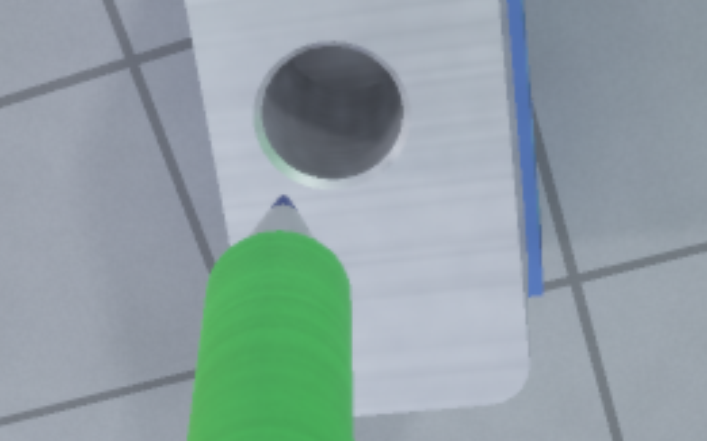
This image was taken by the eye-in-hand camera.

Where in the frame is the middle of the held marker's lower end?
(283, 201)

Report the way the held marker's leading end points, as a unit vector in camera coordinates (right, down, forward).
[0.09, -0.56, 0.82]

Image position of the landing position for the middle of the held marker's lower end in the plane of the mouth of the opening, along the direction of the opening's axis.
(289, 172)

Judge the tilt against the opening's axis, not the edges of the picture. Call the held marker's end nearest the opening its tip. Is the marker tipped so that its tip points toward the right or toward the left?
Its tip points toward the left.

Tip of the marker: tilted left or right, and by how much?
Left by 4°

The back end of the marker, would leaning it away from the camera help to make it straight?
Yes

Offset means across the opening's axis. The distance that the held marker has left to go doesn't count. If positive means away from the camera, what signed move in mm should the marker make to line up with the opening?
-8 mm

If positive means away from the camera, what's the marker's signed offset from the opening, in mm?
+8 mm
